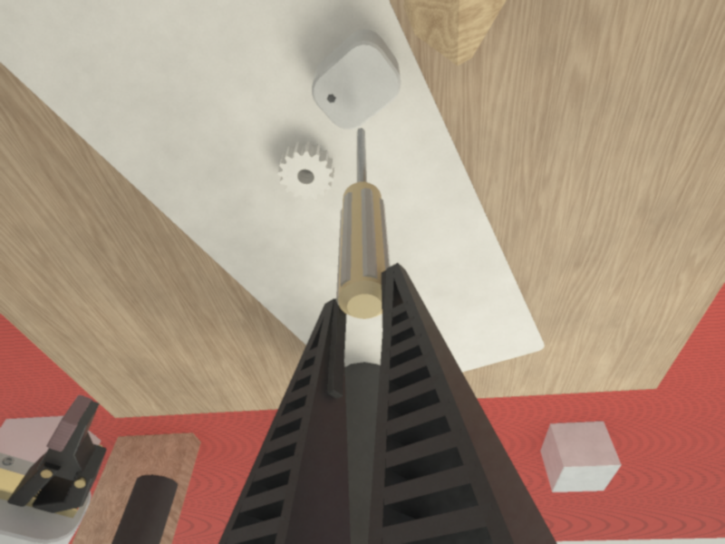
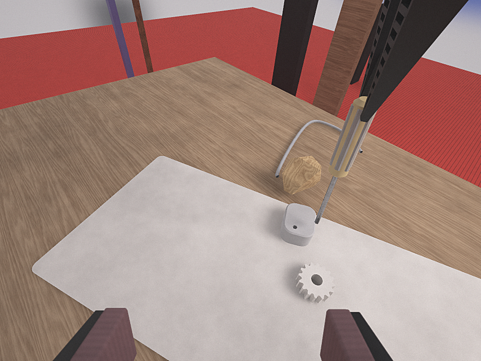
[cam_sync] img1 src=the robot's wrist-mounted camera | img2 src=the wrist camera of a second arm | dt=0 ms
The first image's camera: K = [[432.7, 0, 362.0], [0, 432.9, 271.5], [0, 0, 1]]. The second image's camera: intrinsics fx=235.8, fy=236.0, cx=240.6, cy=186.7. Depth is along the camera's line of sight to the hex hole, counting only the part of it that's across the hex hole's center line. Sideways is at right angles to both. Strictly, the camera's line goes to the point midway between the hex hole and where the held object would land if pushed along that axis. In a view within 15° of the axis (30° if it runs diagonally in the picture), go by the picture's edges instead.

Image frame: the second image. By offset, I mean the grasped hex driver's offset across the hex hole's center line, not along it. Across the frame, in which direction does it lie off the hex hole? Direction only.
right

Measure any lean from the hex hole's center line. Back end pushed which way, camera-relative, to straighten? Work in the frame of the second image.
Toward the camera.

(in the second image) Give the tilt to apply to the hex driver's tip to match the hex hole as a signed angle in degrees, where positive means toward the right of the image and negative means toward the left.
-3.0°
